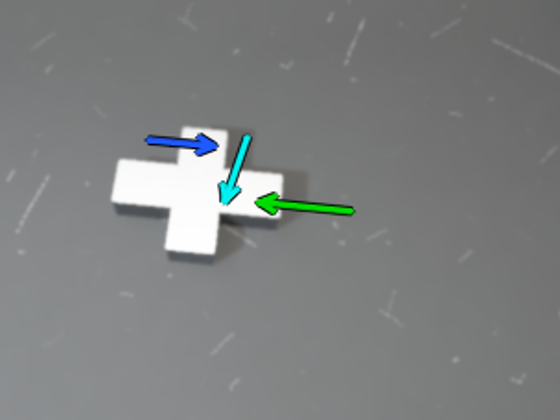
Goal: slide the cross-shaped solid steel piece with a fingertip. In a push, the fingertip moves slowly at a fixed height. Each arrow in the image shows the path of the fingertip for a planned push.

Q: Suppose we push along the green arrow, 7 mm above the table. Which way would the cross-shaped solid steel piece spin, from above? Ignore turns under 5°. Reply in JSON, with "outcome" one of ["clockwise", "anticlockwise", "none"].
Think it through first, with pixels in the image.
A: The push goes from (351, 211) to (259, 202).
In the image, it goes mostly left.
The center of mass is at (198, 195).
The push's line passes through the center of mass.
Pushing left, through the center of mass, slides it with almost no turn.
Answer: {"outcome": "none"}
